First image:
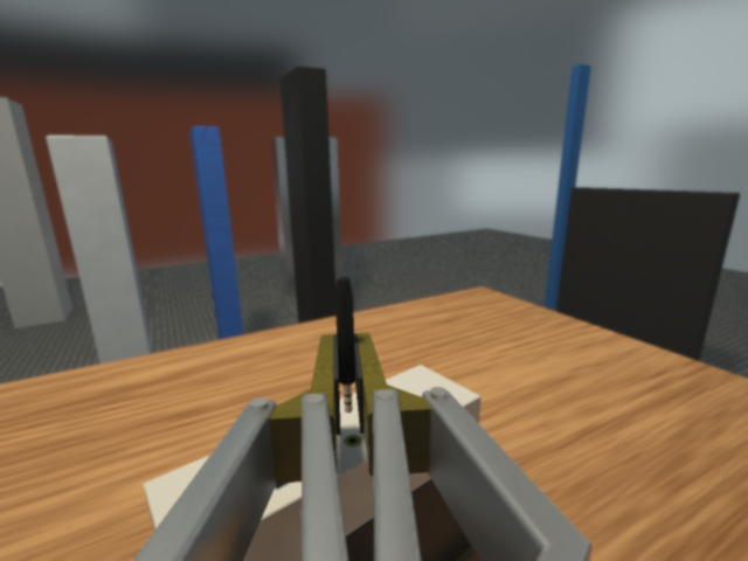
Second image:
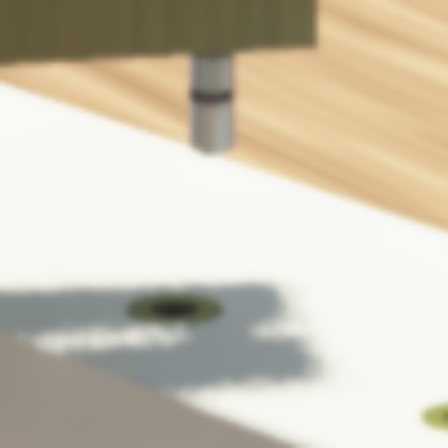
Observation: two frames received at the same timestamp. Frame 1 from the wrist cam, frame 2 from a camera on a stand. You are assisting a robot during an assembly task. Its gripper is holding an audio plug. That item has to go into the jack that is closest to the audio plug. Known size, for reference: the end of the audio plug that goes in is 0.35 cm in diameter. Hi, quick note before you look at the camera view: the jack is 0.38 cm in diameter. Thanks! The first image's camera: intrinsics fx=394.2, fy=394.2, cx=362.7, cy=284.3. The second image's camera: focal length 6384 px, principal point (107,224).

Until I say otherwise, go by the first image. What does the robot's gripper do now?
Move the audio plug 1 mm right and 3 mm towards the camera. Then push it straight in.
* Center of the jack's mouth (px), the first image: (352,440)
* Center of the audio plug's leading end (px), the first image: (348,411)
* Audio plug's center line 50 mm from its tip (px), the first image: (343,293)
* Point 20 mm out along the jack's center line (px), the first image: (351,397)
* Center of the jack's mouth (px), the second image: (174,309)
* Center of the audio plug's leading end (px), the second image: (211,151)
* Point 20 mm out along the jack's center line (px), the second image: (174,53)
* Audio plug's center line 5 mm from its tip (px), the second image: (211,87)
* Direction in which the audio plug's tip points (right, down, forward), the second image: [0.00, 0.95, 0.31]
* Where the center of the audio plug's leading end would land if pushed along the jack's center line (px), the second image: (211,303)
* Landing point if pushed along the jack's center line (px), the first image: (349,436)
